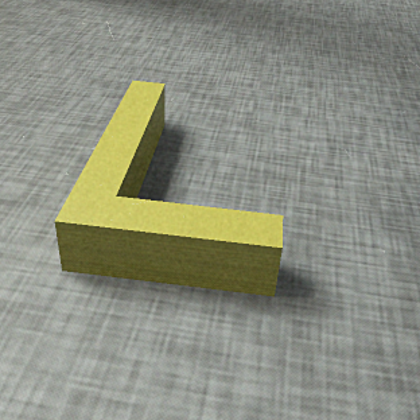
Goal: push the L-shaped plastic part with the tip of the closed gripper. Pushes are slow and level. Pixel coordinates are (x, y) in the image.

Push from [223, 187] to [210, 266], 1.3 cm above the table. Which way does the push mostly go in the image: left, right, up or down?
down

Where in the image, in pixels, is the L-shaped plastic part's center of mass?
[145, 188]

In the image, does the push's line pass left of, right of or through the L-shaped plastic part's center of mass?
Right of it

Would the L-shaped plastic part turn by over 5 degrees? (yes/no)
yes
